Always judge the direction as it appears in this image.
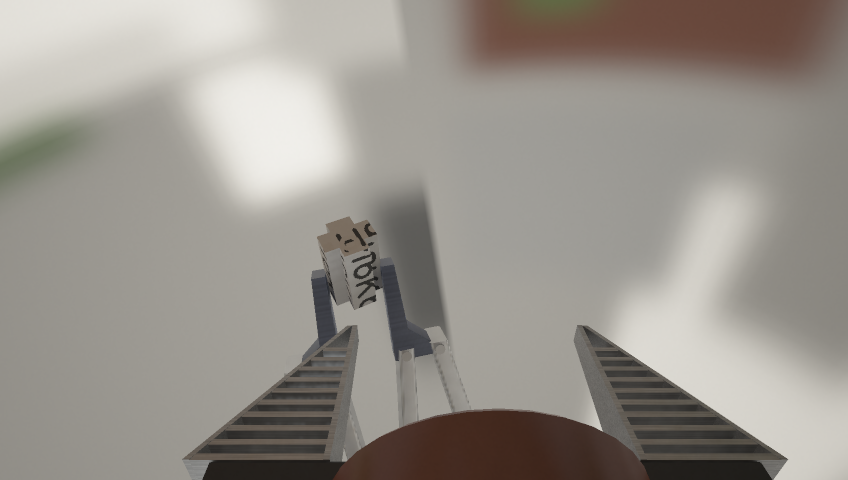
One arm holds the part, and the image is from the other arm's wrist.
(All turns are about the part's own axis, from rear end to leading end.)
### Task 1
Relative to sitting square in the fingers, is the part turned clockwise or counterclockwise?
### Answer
counterclockwise
